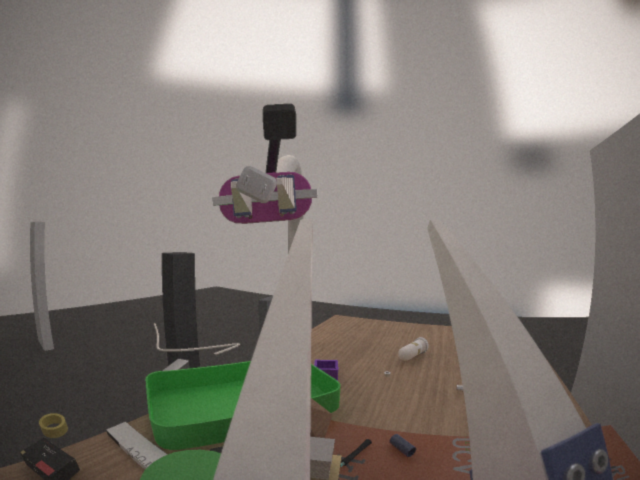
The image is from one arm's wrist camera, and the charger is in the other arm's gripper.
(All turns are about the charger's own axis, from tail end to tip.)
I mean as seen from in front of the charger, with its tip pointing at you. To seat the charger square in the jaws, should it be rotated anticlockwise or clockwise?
Anticlockwise

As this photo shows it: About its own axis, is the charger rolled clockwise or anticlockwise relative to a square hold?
Clockwise

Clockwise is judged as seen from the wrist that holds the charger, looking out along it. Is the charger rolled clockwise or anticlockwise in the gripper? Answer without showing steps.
Anticlockwise
